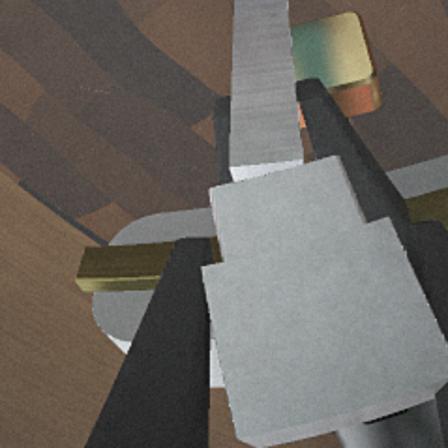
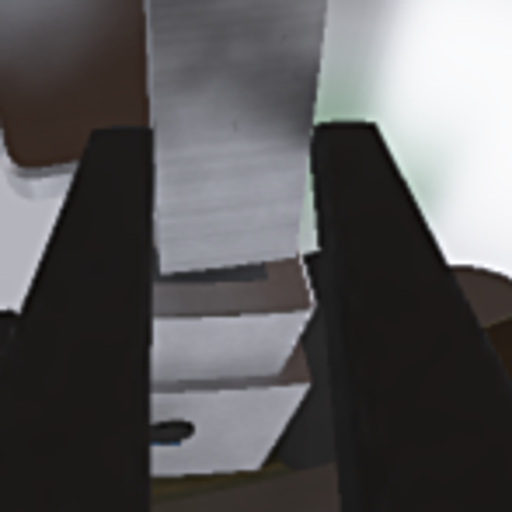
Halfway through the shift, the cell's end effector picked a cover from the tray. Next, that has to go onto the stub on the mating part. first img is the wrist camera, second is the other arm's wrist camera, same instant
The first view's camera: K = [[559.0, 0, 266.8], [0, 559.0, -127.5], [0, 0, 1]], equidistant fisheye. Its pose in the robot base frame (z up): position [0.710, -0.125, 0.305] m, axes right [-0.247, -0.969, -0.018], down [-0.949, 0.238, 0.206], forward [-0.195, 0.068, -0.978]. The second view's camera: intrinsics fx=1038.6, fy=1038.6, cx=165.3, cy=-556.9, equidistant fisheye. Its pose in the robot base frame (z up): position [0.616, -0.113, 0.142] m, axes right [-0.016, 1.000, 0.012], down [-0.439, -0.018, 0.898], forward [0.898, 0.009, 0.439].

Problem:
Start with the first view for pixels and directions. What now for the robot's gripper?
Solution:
Tilt the cover's rear end 11° left and 2° closer to the camera, pivoting on its leading end. Move the cover 1.6 mm left and 1.8 mm farther from the camera. Then guide it straight on.

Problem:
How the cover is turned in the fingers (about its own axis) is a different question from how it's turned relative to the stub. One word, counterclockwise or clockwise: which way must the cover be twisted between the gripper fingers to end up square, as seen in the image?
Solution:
clockwise

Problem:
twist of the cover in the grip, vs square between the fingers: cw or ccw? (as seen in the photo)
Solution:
ccw

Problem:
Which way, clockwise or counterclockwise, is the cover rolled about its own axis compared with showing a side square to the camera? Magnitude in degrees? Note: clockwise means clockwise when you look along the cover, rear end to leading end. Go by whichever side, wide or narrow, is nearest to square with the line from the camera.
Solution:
1° clockwise
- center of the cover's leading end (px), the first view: (278, 191)
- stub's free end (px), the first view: (267, 171)
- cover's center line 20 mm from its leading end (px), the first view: (314, 306)
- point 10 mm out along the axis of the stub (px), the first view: (269, 222)
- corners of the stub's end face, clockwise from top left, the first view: (229, 167), (302, 159), (304, 174), (234, 181)
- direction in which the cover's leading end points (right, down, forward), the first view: [-0.22, -0.41, 0.89]
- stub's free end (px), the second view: (224, 247)
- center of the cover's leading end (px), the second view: (200, 264)
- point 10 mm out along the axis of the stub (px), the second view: (222, 296)
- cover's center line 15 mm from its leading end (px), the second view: (173, 338)
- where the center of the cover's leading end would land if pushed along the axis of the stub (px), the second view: (201, 236)
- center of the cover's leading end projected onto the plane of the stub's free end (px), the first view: (277, 164)
